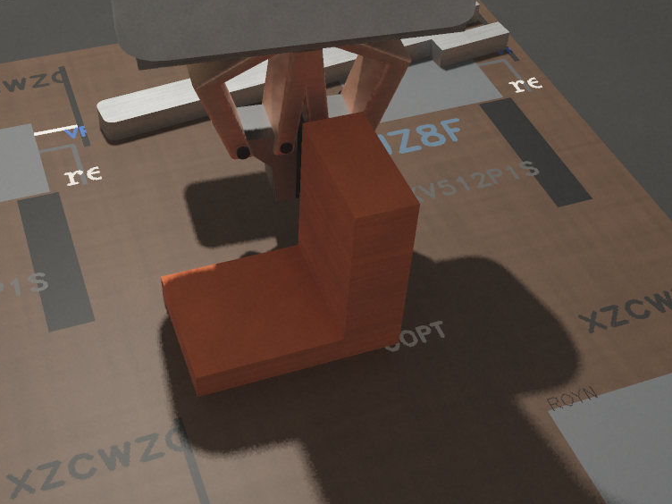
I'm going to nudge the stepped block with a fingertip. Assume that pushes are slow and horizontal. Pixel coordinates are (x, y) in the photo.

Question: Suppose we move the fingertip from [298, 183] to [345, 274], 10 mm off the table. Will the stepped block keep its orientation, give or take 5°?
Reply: No

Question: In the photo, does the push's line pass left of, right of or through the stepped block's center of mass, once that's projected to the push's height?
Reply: Right of it

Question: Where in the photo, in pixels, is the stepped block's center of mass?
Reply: [323, 259]

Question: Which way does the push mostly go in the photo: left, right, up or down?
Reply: down
